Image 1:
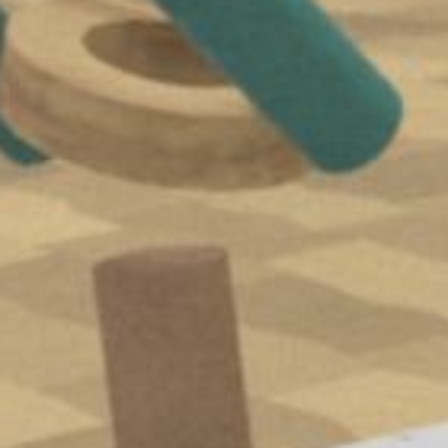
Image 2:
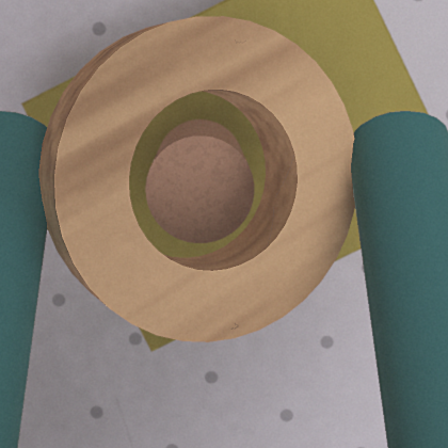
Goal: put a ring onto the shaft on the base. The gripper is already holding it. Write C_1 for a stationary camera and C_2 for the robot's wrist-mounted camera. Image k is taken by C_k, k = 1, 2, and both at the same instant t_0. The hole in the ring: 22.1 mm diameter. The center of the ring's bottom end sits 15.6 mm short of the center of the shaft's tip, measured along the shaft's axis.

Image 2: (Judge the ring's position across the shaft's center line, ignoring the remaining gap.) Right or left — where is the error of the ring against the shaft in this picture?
Left

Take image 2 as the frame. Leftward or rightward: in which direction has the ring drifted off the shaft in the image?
Leftward

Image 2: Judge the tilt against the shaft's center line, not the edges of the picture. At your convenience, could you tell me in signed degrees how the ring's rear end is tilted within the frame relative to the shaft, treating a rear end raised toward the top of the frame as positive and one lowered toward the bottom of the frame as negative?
+2.3°

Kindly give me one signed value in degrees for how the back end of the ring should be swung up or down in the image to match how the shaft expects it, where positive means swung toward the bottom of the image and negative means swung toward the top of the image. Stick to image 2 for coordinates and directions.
+2.3°

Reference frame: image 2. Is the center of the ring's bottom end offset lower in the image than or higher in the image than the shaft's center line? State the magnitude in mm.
Higher, 4 mm

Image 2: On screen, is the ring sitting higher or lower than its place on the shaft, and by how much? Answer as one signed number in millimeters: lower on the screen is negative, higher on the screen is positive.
+4 mm

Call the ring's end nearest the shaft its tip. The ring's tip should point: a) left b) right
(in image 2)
b

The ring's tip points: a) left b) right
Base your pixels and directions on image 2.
a
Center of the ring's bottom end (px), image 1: [161, 125]
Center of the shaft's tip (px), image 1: [160, 259]
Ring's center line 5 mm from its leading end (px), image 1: [168, 87]
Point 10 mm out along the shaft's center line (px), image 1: [149, 178]
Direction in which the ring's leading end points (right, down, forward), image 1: [-0.24, 0.92, 0.31]
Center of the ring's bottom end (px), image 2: [189, 174]
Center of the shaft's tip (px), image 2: [200, 189]
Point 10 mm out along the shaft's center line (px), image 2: [200, 200]
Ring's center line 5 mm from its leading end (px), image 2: [203, 177]
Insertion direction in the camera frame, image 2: [0.00, -0.10, 0.99]
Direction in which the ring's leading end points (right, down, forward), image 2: [-0.36, -0.05, 0.93]
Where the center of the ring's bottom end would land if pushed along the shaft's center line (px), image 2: [190, 160]
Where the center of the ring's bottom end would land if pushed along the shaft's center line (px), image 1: [177, 250]
